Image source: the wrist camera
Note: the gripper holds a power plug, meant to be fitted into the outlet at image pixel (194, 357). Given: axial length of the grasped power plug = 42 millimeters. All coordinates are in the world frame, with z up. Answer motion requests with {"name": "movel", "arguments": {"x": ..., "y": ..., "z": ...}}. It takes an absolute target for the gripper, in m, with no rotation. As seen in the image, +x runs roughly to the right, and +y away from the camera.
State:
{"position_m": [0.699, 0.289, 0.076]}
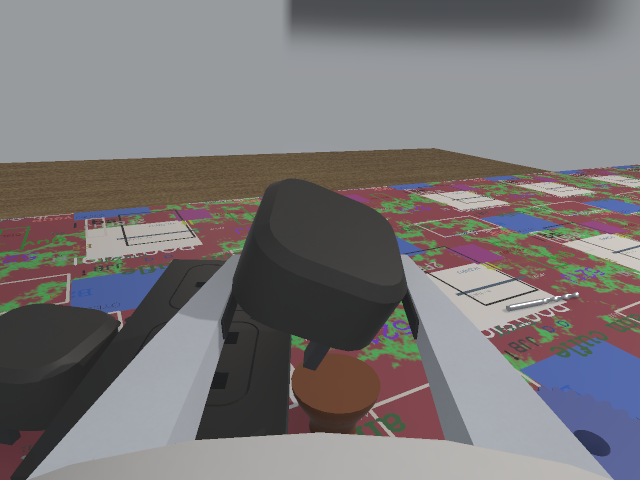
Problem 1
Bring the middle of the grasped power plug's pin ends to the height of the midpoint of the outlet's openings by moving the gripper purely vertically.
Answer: {"name": "movel", "arguments": {"x": 0.699, "y": 0.289, "z": 0.067}}
